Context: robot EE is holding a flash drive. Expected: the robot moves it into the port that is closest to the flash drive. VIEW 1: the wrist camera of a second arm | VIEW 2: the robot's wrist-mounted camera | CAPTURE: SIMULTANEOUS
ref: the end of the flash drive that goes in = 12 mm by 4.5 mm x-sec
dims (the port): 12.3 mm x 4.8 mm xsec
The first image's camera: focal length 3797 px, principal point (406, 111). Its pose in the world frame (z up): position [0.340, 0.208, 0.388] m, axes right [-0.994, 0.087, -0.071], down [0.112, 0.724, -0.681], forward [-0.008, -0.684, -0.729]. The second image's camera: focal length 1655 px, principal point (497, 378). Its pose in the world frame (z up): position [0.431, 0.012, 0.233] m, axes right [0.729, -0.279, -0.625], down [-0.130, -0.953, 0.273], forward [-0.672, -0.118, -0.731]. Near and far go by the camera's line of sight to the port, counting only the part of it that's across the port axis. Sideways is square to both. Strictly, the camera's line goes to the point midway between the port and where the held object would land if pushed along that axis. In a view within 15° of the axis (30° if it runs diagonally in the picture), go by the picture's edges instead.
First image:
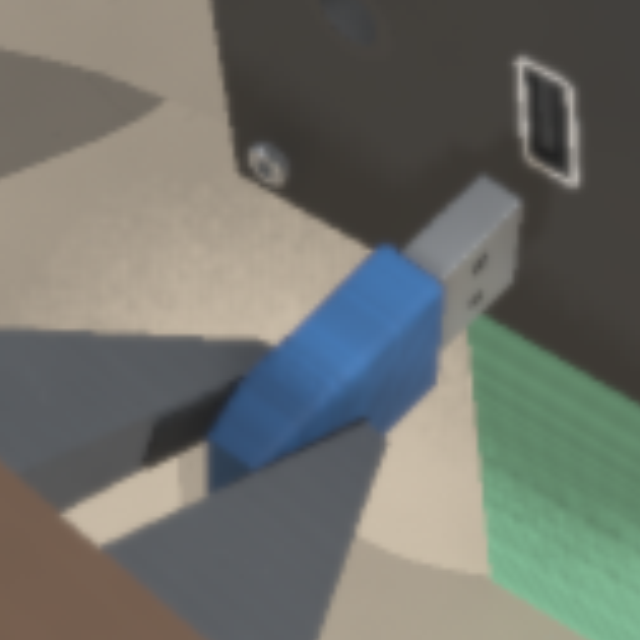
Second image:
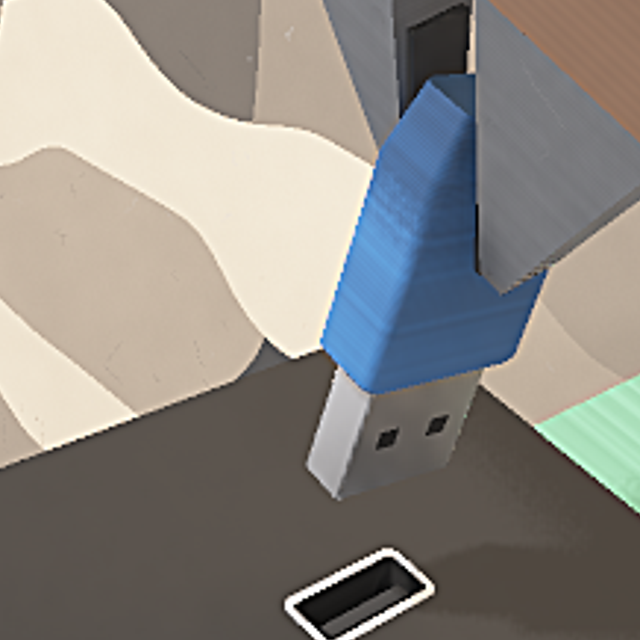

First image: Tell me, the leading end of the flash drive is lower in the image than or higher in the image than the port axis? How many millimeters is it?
3.5 mm lower
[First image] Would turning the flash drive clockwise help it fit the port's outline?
No.
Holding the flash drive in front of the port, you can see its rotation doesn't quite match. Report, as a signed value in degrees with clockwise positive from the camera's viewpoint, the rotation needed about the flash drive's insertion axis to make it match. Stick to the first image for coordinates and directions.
-8 degrees
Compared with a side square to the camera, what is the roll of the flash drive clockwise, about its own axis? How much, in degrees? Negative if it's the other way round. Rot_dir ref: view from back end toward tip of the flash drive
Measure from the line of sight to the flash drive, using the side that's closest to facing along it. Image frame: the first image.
-22
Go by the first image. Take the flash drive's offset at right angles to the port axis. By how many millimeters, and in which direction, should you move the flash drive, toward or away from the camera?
1.0 mm away from the camera
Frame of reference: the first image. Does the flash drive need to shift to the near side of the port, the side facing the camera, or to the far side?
far
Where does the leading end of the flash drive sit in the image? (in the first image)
(498, 227)
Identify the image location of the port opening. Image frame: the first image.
(548, 122)
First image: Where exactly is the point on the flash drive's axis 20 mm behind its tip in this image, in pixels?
(351, 373)
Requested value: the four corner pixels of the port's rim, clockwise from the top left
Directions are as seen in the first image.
(523, 62), (566, 86), (572, 181), (529, 157)
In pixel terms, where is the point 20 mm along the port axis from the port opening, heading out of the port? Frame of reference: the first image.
(404, 262)
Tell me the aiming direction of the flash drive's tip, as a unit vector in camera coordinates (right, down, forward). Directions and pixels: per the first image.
[0.63, -0.60, 0.50]
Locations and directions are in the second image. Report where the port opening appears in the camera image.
(361, 596)
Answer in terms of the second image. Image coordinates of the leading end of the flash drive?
(377, 467)
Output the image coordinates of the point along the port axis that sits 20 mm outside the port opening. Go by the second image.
(428, 417)
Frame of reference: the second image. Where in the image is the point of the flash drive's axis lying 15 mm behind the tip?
(428, 322)
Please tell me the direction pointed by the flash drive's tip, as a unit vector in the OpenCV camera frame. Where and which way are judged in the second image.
[-0.31, 0.77, 0.55]
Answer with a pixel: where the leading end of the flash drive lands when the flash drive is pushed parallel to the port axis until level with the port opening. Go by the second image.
(341, 567)
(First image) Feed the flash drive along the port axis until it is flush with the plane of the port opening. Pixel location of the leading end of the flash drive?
(579, 146)
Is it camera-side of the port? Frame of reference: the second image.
No.
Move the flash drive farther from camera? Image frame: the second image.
No
